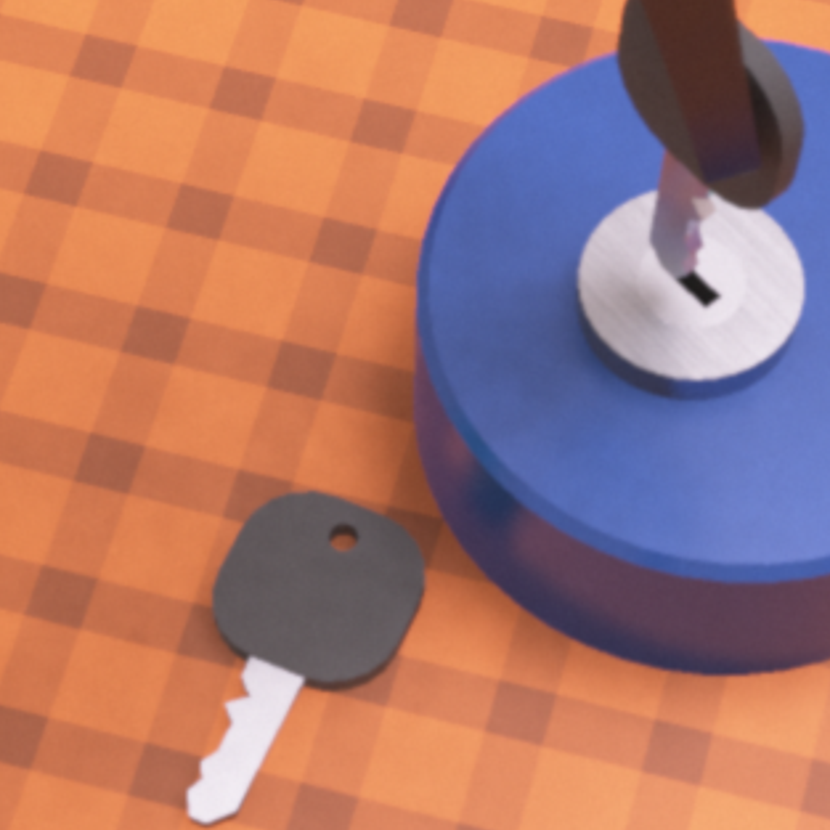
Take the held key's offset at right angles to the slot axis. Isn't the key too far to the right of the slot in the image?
No

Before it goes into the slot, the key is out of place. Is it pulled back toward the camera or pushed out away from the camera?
Pulled back

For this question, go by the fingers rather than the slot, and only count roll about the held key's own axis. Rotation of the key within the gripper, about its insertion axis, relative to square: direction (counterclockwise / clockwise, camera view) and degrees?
counterclockwise, 31°
